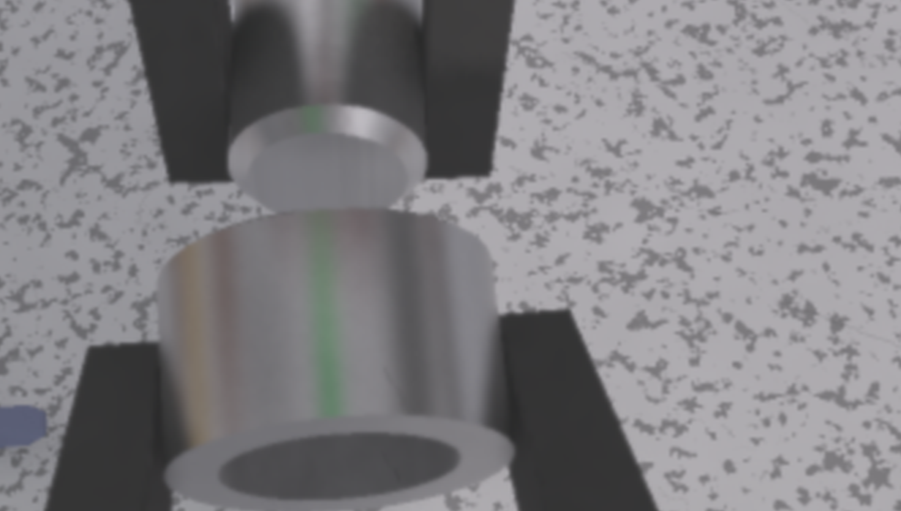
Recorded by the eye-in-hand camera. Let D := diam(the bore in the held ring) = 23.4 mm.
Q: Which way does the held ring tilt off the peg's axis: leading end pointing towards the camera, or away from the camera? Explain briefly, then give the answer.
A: If it were straight, the held ring would be seen about 59° from end-on
It's seen about 68° from end-on
Its back end leans 68 - 59 = 9° away from the camera, so its leading end points towards the camera
Answer: Towards
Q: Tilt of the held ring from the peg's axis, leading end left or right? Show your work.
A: Leading end at [324, 277]
10 mm back along its center line: [331, 371]
If it were straight, that would be at [324, 365]
The difference has a component of 7.6 px right
At about 10.27 px/mm, that's 7.6 / 10.27 = 0.7 mm
Its back end leans asin(0.7 / 10) = 4° that way, so its leading end points left
Answer: Left
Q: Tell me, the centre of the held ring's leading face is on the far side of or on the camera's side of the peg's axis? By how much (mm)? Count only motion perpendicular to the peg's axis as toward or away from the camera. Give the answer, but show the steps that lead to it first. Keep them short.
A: Leading end at [324, 277], peg at [327, 180]
Gap along the axis ≈ 14.9 mm
Pushed straight on, it lands at [324, 154]
Its miss has a component of 25.6 px towards the camera
Scale that way ≈ 5.41 px/mm
Offset = 25.6 / 5.41 = 4.7 mm
Answer: 4.7 mm to the camera's side
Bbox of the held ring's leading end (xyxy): [156, 205, 491, 336]
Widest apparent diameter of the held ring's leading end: 336 px
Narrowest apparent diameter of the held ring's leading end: 128 px
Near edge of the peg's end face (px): [327, 132]
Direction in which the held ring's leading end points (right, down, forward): [-0.07, -0.94, 0.34]
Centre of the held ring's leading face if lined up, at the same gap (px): [327, 300]
